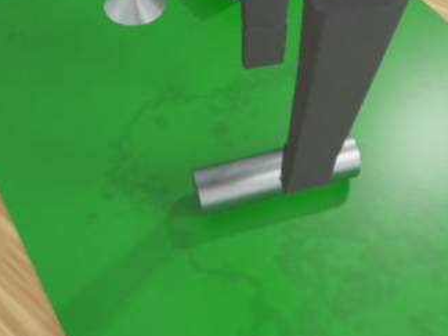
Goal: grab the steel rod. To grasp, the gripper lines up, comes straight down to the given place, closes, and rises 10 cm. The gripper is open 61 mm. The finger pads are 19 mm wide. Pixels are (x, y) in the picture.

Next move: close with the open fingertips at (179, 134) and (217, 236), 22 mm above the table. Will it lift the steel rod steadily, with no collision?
No.
